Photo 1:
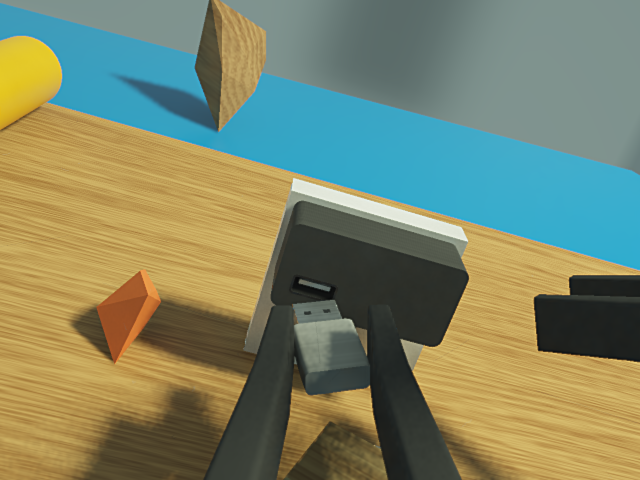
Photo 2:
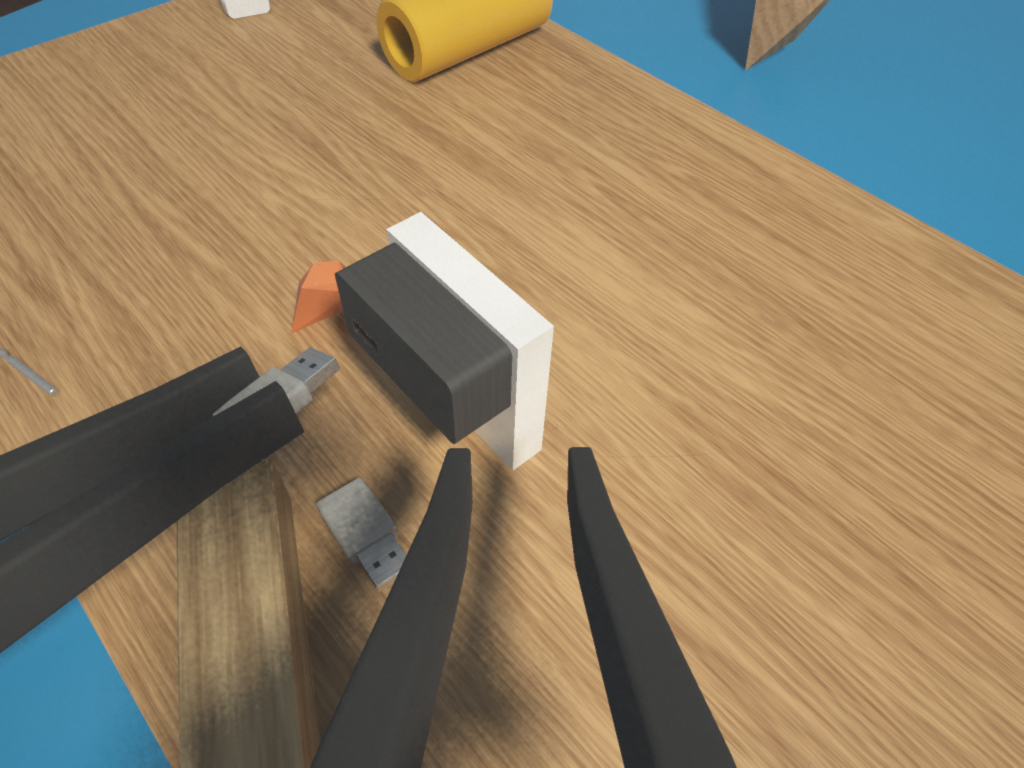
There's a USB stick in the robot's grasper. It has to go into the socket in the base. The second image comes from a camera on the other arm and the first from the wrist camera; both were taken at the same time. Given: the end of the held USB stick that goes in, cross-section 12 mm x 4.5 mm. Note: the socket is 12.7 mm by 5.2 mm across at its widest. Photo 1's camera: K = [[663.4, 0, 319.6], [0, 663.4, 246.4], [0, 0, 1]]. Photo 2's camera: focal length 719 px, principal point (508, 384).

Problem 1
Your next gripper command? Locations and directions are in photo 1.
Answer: Tilt the USB stick's back end 11 degrees left, pivoting on its tip. Roll it 18 degrees clockwise, as seen from its back end. Shift the USB stick 1 mm away from the camera. Then guide it straight in.
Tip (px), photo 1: (313, 308)
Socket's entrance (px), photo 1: (313, 289)
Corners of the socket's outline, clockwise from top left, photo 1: (295, 276), (336, 287), (331, 301), (290, 290)
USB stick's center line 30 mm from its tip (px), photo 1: (335, 372)
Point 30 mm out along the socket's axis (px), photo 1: (311, 342)
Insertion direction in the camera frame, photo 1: [0.01, -0.40, 0.92]
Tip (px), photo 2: (325, 357)
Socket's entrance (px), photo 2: (365, 337)
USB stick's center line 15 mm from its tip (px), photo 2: (285, 389)
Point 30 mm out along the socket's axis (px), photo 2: (275, 388)
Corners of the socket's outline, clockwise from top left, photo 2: (352, 318), (376, 344), (378, 355), (355, 330)
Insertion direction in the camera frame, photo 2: [0.76, -0.51, 0.40]
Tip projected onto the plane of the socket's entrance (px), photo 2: (365, 334)
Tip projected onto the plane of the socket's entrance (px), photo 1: (314, 286)
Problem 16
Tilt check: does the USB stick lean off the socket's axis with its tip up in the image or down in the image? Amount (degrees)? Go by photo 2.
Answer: Up, 8 degrees
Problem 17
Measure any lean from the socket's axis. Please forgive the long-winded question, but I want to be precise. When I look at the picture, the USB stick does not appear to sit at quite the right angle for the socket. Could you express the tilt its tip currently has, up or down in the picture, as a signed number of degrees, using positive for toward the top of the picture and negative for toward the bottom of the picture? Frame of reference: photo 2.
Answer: +8°
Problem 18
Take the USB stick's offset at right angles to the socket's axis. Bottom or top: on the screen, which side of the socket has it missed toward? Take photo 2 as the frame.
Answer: top
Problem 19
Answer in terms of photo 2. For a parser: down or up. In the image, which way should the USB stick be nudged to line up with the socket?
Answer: down
